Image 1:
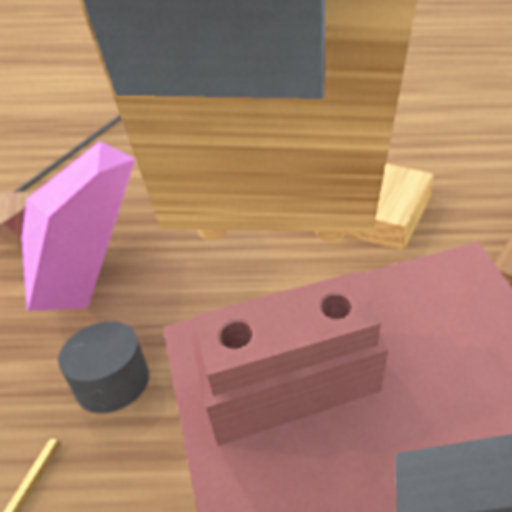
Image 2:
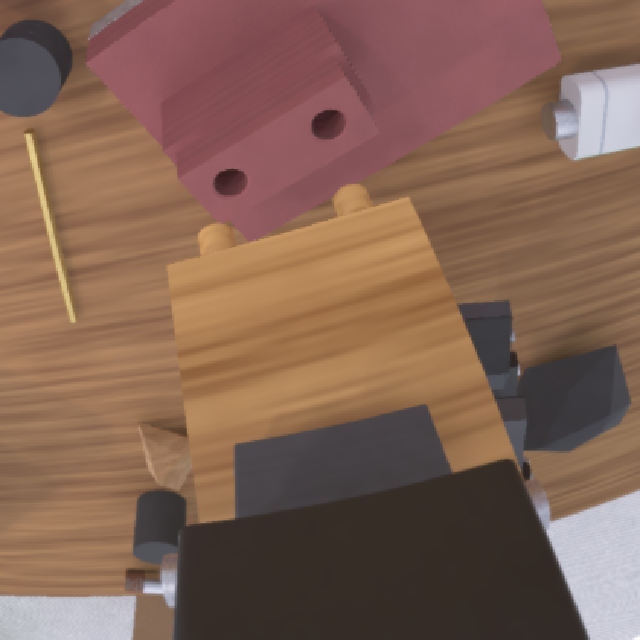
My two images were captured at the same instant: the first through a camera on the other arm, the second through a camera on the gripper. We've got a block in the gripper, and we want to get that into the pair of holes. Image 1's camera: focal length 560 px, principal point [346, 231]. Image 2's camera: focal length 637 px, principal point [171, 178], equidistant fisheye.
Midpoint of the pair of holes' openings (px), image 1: [287, 319]
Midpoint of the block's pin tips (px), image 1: [271, 230]
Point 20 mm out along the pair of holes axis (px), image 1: [284, 262]
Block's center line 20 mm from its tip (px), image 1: [267, 165]
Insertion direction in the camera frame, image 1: [-0.04, 0.69, 0.73]
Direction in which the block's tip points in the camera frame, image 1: [-0.07, 0.57, 0.82]
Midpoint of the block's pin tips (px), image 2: [282, 213]
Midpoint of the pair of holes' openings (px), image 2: [279, 155]
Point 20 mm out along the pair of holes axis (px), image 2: [298, 219]
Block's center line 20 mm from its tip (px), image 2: [310, 312]
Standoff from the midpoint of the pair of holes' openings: 24 mm
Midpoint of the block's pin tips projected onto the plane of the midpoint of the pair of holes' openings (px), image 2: [261, 137]
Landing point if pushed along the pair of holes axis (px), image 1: [277, 299]

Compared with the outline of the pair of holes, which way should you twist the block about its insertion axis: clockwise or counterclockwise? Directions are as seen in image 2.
Twist it counterclockwise.

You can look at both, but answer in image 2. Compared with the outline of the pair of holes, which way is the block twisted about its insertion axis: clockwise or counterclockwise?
It's twisted clockwise.

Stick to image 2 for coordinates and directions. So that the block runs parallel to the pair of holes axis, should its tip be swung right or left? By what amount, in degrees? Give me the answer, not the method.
1° right

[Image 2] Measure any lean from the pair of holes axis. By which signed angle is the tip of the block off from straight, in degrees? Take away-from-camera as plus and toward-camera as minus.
-9°

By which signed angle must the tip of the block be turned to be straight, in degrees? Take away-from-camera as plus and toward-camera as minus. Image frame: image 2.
+9°

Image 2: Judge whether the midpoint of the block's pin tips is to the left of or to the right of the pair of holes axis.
Left

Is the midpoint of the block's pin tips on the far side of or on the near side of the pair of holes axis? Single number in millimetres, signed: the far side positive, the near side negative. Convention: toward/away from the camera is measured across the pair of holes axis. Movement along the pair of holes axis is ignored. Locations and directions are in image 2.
-6

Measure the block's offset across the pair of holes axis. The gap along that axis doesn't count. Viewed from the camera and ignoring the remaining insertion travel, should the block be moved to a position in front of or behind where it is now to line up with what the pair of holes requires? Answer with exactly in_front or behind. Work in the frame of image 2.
behind

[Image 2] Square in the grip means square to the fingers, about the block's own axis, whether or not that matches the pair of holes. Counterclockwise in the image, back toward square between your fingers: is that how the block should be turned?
No

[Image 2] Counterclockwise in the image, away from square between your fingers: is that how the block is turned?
Yes
